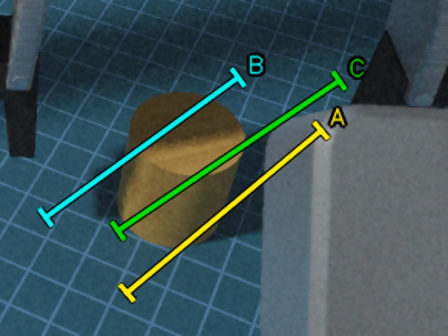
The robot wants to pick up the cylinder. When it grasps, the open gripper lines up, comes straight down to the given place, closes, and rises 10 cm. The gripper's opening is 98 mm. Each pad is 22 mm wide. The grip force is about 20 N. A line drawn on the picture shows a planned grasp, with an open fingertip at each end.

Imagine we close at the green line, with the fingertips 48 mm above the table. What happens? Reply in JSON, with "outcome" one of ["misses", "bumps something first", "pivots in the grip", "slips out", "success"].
{"outcome": "misses"}
